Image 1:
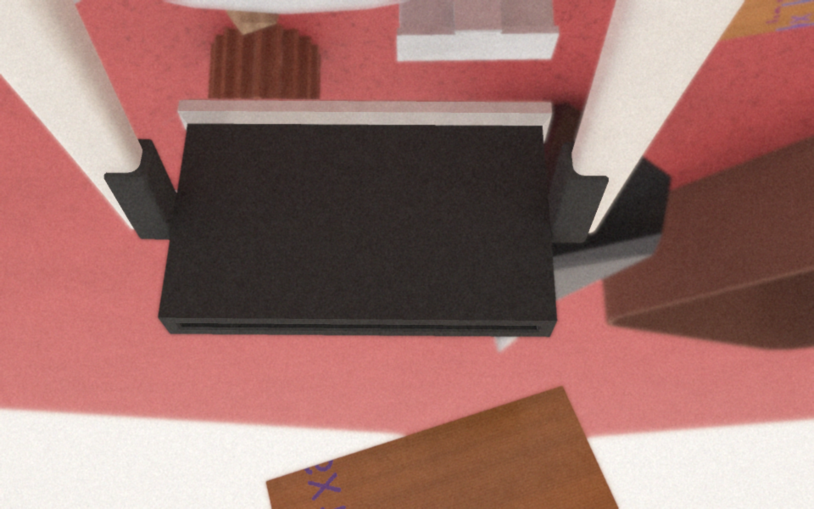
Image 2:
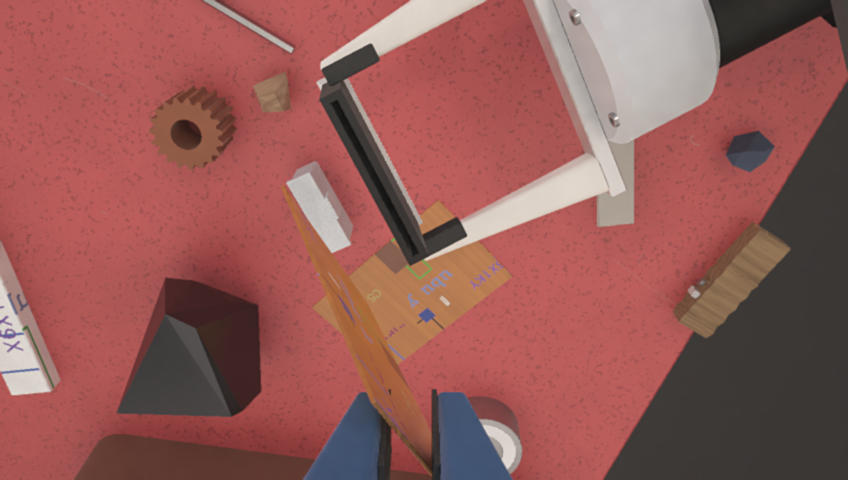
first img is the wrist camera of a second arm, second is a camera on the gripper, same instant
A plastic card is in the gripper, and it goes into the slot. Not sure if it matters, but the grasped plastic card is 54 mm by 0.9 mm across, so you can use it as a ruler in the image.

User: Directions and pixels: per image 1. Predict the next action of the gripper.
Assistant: Swing the plastic card's back end 18° to the left and 8° away from the viewer, pivoting on its tip. Shift the plastic card 9.9 mm to the left and 21.7 mm toward the viewer. Then slide it straight in.
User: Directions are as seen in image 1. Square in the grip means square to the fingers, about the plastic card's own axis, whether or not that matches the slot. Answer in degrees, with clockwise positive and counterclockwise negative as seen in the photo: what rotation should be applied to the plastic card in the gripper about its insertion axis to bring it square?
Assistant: +25°
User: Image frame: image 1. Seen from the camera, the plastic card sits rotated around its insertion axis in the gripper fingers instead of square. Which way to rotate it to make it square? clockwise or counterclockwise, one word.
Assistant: clockwise
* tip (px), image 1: (417, 432)
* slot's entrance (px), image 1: (358, 327)
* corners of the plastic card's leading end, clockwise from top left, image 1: (272, 477), (555, 386), (554, 388), (273, 479)
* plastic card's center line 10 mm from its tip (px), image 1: (435, 486)
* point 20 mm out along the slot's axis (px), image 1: (353, 458)
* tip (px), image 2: (328, 250)
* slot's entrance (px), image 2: (376, 181)
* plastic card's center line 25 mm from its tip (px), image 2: (350, 298)
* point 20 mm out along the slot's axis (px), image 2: (380, 199)
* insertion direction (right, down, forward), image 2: [-0.11, -0.34, 0.93]
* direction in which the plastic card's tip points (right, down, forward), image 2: [-0.35, -0.52, 0.78]
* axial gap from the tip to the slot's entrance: 10.7 mm
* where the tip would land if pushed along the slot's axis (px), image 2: (328, 238)
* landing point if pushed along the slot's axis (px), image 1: (417, 372)
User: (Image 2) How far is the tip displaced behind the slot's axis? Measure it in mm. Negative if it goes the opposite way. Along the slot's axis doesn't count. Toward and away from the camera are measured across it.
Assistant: +17.8
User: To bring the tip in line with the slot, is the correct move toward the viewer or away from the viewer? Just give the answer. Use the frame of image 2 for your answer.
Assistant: toward
